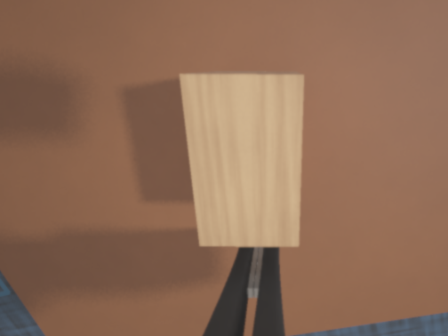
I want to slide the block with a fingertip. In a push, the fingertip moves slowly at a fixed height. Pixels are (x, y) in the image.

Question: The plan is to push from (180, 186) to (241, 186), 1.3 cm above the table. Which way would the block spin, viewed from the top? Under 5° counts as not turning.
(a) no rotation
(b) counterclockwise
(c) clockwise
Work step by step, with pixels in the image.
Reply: In the image, it goes mostly right.
The center of mass is at (253, 147). Projected to the push's height, it's at (256, 140).
The push's line passes below the center of mass.
Pushing right, below the center of mass, turns it counterclockwise.
Answer: b
